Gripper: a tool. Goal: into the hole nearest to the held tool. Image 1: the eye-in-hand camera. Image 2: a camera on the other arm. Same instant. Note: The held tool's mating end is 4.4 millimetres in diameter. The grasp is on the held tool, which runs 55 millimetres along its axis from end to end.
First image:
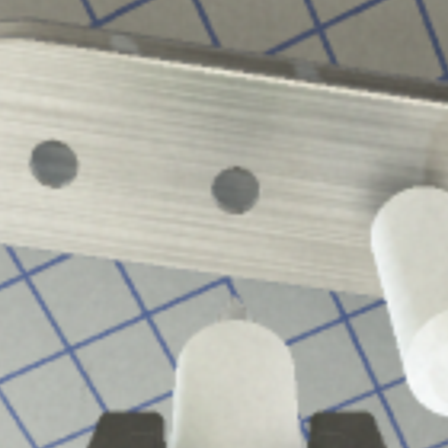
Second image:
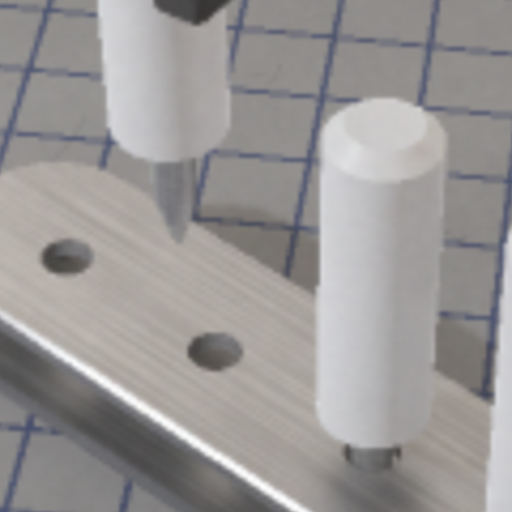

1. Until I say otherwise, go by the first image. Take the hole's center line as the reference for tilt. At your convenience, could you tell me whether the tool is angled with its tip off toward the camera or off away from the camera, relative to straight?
Toward
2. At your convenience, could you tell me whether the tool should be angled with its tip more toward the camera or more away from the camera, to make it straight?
Away
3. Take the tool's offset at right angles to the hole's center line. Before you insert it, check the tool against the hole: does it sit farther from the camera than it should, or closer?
Farther
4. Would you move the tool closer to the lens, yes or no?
Yes
